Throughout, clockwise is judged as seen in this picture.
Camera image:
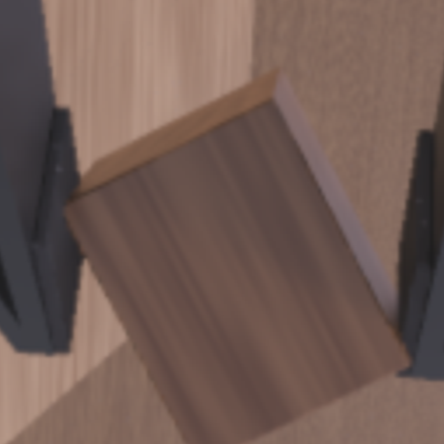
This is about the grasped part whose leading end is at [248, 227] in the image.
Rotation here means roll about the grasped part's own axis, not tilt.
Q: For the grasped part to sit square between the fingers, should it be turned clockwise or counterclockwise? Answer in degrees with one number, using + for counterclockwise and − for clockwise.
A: -31
